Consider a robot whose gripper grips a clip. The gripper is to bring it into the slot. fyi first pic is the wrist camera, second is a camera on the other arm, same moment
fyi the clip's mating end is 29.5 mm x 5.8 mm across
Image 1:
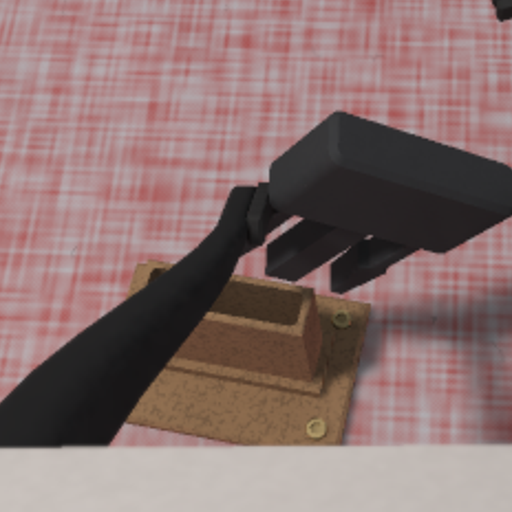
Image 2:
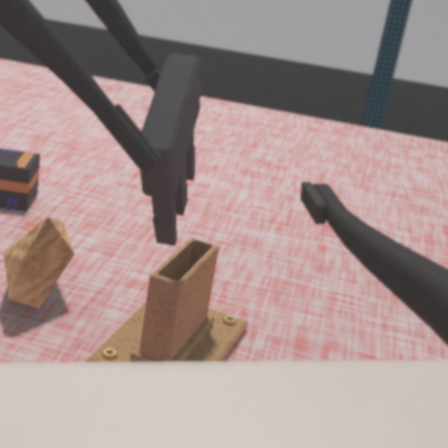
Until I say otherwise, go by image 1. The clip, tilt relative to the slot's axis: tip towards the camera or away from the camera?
away
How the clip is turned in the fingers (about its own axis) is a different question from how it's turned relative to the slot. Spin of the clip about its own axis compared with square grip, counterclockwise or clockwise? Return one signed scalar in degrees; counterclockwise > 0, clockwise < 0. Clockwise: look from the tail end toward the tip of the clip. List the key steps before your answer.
Across its tip, its midline runs from (278, 279) to (280, 249)
Square in the fingers, that would run from (278, 279) to (279, 249)
So it's rolled about 1° clockwise
Answer: -1
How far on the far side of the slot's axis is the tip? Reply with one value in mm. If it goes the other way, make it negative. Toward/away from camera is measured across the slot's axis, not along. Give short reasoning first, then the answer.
Image 1: tip at (279, 264), slot at (223, 296)
Image 2: tip at (176, 207), slot at (186, 259)
Let g be the gap along the axis, d the offset away from image 1's camera, and s the offset to the right in image 1
s ≈ 11.5 mm
In image 1 it looks 2.0 mm out along the axis: 0.42 g + 0.91 d - 0.06 s = 2.0
In image 2 it looks 14.7 mm out along the axis: 0.9 g + 0.08 d - 0.44 s = 14.7
Solving: g = 22.6 mm, d = -7.5 mm
Answer: -7.5
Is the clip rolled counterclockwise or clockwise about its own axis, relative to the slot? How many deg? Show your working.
Across its tip, its midline runs from (278, 279) to (280, 249)
Matched to the slot, that would run from (275, 278) to (282, 250)
So it's rolled about 11° counterclockwise
Answer: counterclockwise, 11°
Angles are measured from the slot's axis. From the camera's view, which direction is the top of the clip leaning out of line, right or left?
Right
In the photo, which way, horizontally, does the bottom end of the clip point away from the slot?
Left
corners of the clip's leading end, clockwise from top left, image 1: (211, 232), (344, 265), (343, 295), (209, 263)
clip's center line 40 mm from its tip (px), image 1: (405, 180)
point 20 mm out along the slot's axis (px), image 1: (207, 253)
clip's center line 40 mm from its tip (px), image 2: (170, 117)
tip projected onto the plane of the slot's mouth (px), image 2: (166, 274)
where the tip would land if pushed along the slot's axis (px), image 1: (290, 313)
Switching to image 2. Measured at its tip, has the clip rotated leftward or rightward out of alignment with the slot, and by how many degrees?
Rightward, 6°
